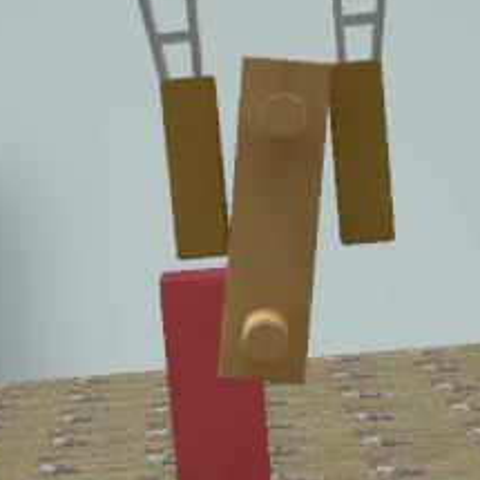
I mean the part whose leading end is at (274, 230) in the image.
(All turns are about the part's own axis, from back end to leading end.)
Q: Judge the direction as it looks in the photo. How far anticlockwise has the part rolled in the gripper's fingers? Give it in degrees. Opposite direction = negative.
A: -10

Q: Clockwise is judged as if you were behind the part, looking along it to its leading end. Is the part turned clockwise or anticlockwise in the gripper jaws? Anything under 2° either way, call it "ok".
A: anticlockwise

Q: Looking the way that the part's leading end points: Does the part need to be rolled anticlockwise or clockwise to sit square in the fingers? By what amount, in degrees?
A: 10° clockwise
